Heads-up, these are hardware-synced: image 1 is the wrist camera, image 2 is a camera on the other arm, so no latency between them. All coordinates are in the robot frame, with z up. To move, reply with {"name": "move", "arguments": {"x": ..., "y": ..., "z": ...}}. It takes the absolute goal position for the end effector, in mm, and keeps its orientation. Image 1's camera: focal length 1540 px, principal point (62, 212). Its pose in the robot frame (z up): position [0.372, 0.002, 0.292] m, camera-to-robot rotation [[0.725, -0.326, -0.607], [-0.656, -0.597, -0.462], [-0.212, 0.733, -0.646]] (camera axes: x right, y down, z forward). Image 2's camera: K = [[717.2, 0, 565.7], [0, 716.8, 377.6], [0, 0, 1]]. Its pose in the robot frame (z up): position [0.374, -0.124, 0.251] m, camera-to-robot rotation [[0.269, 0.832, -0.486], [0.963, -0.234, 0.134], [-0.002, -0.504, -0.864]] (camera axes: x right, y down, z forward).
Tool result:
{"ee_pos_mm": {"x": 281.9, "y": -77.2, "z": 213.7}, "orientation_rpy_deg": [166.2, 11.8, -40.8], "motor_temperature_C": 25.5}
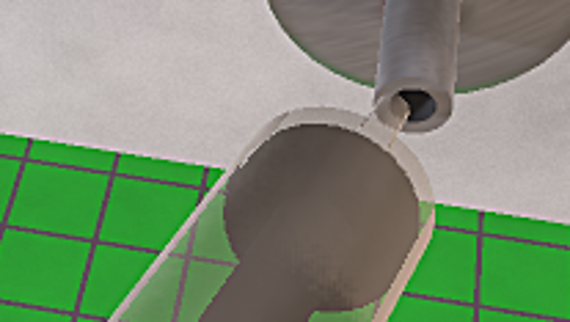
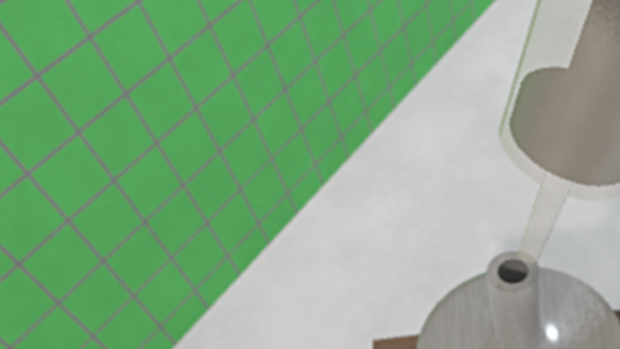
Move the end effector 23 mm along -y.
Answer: {"name": "move", "arguments": {"x": 281.9, "y": -100.2, "z": 213.7}}
